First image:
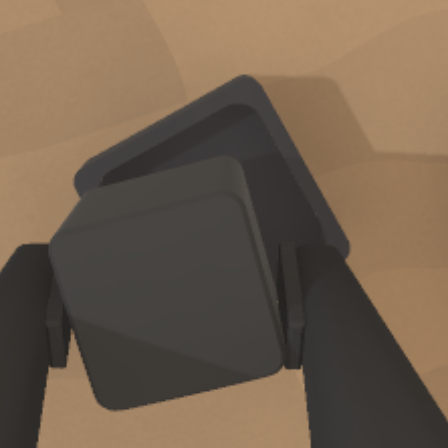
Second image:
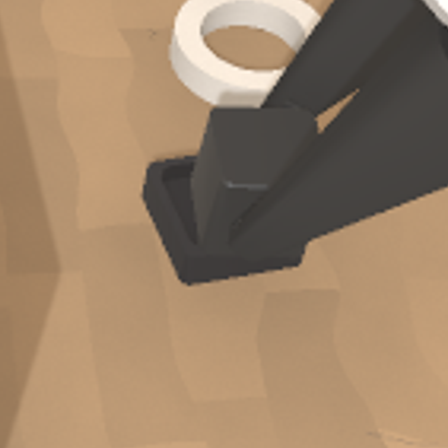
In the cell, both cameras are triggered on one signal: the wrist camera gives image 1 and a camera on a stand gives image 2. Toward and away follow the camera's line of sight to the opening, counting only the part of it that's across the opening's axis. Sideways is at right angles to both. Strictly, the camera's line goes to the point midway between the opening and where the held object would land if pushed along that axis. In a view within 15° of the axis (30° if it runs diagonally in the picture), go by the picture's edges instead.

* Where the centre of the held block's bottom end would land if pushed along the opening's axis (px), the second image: (244, 219)
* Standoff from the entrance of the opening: 1 mm
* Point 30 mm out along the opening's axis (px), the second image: (254, 97)
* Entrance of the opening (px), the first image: (212, 217)

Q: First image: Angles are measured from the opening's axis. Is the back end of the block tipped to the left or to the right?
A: left

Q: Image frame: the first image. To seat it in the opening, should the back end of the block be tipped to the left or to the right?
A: right

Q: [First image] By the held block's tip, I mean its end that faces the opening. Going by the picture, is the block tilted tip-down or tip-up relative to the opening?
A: tip-up

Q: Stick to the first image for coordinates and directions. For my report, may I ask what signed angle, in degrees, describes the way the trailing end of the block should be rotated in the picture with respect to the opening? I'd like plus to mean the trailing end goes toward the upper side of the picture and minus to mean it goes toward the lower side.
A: +2°

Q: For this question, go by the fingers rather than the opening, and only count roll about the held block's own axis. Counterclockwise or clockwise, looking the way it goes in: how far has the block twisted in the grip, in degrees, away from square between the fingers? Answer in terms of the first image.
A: counterclockwise, 15 degrees
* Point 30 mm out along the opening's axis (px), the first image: (218, 278)
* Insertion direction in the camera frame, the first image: [0.00, 0.03, 1.00]
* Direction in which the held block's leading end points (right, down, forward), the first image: [0.03, 0.00, 1.00]

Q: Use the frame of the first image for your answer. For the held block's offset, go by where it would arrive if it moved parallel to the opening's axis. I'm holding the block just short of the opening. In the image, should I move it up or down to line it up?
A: up

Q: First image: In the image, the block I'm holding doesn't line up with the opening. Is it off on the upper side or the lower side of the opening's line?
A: lower
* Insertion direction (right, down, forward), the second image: [0.01, 0.69, 0.72]
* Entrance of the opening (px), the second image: (227, 199)
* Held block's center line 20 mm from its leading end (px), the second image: (266, 153)
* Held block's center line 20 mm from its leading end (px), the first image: (169, 299)
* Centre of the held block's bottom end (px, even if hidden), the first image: (178, 250)
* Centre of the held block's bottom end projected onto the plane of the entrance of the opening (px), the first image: (178, 249)

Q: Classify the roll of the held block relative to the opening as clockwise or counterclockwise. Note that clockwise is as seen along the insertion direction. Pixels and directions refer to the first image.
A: Clockwise

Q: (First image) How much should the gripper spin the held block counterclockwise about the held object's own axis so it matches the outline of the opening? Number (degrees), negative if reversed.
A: 14
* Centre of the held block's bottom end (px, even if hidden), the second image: (245, 217)

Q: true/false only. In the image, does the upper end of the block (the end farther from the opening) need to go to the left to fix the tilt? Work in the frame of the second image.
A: true

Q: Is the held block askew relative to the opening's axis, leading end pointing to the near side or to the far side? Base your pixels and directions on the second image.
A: Far side

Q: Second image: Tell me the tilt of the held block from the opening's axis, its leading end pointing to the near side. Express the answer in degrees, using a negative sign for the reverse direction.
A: -2
